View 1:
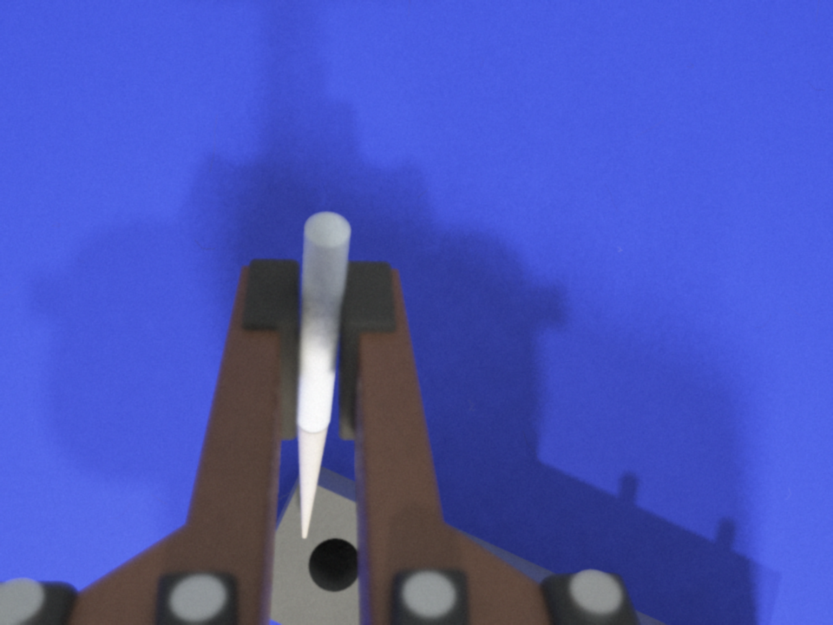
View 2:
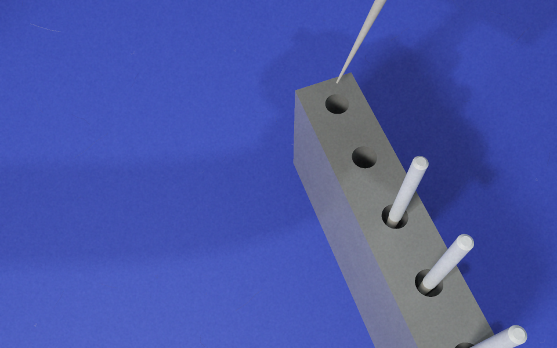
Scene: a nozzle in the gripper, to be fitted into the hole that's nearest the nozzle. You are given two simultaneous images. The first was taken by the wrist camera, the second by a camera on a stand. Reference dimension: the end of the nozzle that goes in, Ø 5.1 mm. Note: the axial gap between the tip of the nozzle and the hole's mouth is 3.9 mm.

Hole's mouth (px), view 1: x=334, y=565
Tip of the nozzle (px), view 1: x=304, y=535
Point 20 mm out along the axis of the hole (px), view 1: x=336, y=582
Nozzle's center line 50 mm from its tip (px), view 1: x=312, y=425
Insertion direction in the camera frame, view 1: [-0.11, 0.11, 0.99]
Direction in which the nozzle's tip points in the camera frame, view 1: [-0.13, 0.57, 0.81]
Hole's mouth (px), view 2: x=337, y=104
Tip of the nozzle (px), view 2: x=337, y=82
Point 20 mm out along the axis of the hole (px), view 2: x=340, y=78
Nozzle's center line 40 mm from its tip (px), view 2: x=376, y=8
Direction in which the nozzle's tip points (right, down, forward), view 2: [-0.35, 0.68, 0.65]
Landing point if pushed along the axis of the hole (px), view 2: x=336, y=87
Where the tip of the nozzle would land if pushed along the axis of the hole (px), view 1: x=304, y=533

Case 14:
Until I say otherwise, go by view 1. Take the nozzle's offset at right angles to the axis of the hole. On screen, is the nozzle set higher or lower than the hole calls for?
higher

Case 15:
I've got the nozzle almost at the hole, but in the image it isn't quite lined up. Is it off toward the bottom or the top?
top

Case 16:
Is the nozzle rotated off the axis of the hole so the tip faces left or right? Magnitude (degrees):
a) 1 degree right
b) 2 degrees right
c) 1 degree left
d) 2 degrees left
d

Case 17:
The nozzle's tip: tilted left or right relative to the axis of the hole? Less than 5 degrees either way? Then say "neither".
neither

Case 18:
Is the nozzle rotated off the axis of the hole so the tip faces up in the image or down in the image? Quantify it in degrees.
Down, 28 degrees

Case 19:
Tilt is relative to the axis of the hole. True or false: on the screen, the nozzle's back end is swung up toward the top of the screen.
True

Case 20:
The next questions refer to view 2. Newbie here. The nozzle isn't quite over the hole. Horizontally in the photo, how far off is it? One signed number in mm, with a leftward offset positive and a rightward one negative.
+1 mm
